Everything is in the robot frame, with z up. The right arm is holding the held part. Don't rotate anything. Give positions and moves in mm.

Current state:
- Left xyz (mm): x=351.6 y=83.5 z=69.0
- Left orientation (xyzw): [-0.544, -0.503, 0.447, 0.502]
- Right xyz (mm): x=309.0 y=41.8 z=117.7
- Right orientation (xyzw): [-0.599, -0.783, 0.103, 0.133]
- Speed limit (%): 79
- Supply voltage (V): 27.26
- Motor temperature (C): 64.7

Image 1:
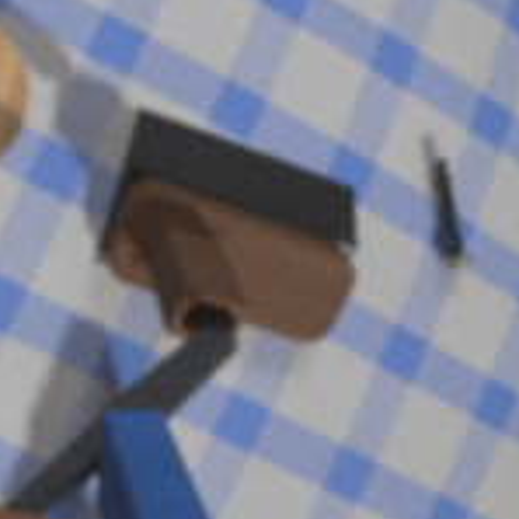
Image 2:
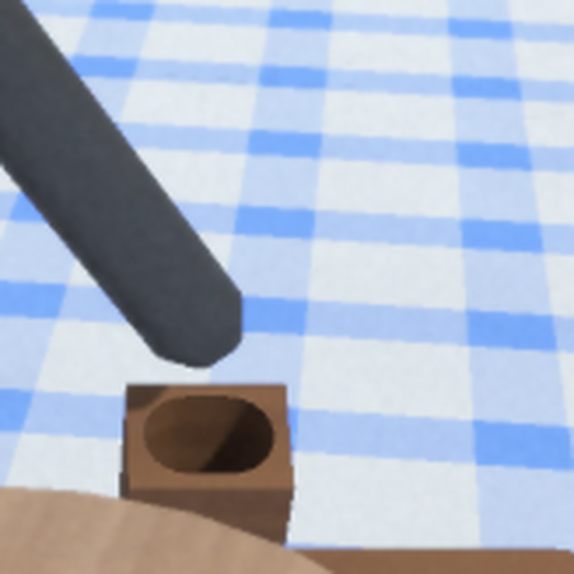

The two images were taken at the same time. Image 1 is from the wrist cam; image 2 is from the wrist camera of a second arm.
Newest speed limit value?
79%
